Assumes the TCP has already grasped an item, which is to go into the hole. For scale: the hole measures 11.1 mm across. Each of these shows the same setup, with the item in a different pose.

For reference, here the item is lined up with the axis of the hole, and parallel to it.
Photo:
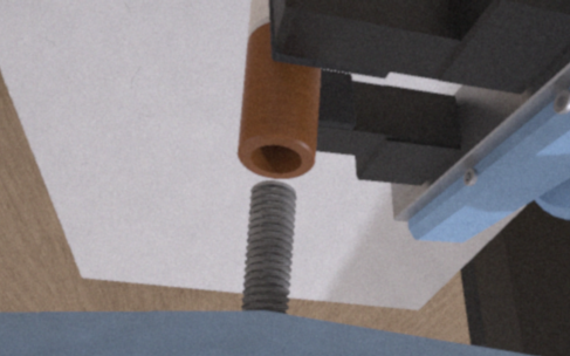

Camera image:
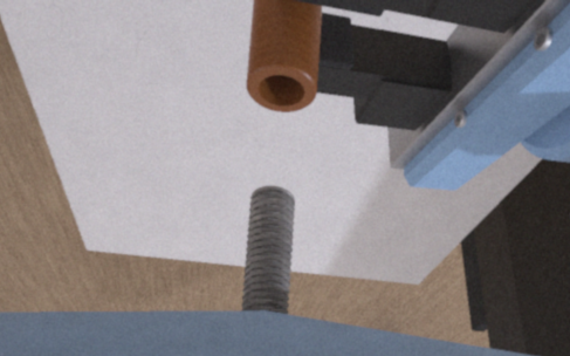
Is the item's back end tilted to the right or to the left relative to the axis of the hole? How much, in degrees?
0°
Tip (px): (273, 197)
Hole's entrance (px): (281, 91)

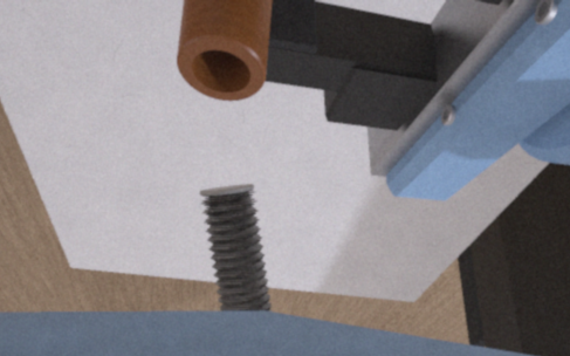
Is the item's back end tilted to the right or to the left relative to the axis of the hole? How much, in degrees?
Right, 16°
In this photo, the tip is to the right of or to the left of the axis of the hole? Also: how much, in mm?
Right, 2.9 mm
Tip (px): (226, 187)
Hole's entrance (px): (221, 72)

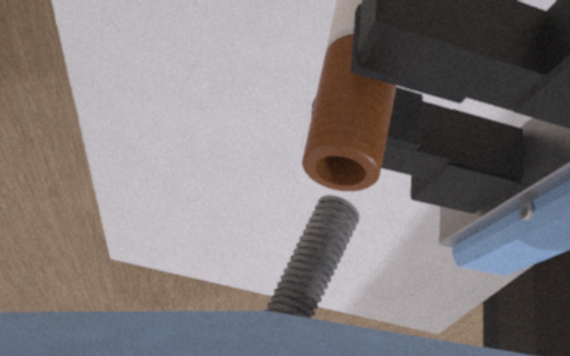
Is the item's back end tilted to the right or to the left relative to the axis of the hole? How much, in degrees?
Left, 14°
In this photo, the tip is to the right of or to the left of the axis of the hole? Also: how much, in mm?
Right, 1.4 mm
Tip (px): (339, 208)
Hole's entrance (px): (340, 171)

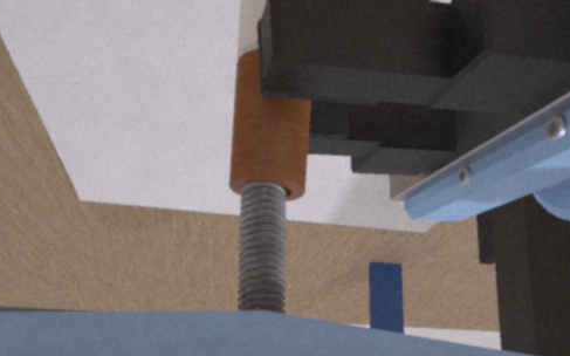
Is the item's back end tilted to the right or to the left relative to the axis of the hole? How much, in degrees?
Right, 2°
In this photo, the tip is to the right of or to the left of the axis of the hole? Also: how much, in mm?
Left, 0.8 mm
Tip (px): (263, 192)
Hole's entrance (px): (267, 191)

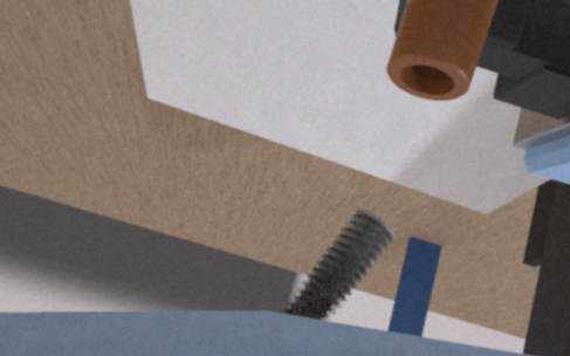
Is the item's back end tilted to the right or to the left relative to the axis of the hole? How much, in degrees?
Left, 21°
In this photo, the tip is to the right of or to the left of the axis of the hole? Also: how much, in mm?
Left, 0.8 mm
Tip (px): (377, 223)
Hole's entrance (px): (426, 80)

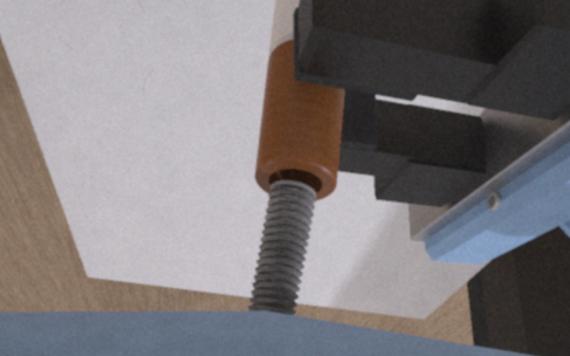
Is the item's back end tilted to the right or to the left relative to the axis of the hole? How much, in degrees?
Left, 4°
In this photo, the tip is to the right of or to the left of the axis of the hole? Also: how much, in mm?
Left, 0.2 mm
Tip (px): (293, 190)
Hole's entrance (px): (295, 183)
